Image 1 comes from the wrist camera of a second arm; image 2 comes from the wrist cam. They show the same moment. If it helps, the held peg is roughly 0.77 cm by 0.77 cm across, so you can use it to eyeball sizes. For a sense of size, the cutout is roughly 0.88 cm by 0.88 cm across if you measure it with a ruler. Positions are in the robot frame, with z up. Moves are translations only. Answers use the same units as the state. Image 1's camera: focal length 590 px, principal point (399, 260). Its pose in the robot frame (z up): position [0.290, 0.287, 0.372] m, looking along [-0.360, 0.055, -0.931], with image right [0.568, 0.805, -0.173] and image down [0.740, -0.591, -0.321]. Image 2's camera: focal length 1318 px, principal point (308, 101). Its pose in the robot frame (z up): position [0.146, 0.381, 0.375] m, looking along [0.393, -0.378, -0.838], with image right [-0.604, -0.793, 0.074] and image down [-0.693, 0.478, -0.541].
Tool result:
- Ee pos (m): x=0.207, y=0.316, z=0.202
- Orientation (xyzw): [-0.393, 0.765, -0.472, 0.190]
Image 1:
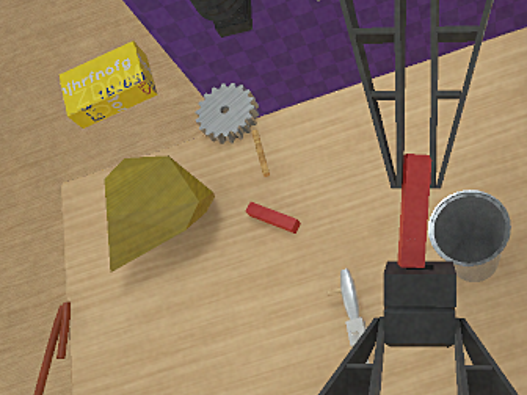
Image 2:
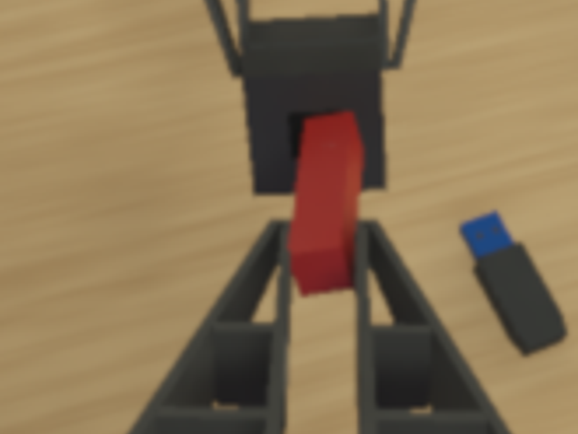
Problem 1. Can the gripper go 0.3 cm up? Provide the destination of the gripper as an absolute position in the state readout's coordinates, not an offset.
x=0.207, y=0.316, z=0.205

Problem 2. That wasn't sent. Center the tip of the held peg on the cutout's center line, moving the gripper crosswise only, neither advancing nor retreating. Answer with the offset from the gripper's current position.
x=0.002, y=0.002, z=-0.001
